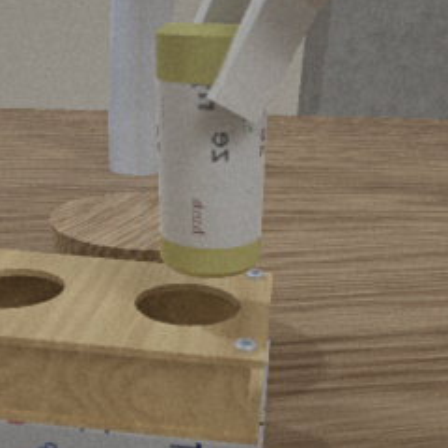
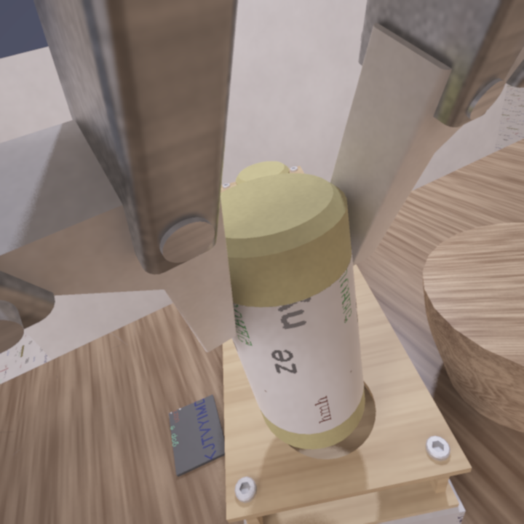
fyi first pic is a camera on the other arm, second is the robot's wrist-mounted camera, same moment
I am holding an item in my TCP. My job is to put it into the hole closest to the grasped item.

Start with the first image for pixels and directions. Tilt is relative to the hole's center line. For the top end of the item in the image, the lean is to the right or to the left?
left

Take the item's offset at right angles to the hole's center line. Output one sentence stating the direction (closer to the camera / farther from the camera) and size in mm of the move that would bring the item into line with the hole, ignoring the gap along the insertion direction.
Move it 3.6 mm farther from the camera.

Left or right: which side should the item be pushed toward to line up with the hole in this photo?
left

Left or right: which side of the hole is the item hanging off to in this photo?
right
